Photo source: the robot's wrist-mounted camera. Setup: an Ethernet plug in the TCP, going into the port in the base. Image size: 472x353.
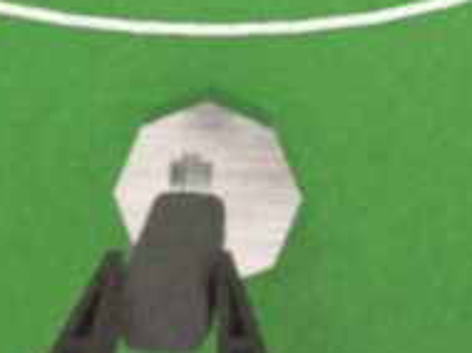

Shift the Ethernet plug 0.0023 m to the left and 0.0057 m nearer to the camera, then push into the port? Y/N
No. That move goes the wrong way. Tilt the Ethernet plug's back end 3 degrees to the right, pivoting on its tip. Shift the Ethernet plug 0.0023 m to the left and 0.0057 m further from the camera. Then slide it straight in.
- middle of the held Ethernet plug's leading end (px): (195, 196)
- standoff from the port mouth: 0.0283 m
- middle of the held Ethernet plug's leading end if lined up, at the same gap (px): (182, 217)
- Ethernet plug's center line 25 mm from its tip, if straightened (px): (187, 244)
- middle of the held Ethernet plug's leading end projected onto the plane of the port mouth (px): (201, 155)
